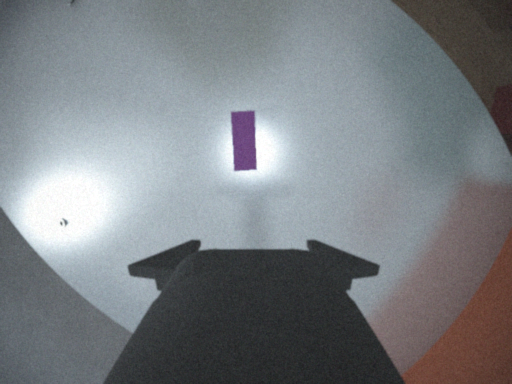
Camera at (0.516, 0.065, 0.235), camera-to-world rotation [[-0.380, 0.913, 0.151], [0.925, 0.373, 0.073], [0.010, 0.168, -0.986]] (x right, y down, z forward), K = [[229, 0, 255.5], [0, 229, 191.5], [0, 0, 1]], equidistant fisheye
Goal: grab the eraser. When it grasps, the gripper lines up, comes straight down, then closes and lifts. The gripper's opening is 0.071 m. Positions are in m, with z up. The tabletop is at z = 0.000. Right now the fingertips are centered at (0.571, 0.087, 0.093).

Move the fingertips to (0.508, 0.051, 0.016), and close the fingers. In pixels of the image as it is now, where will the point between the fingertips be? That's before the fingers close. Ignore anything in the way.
(243, 139)

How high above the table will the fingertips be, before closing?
0.016 m

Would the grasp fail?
Yes.
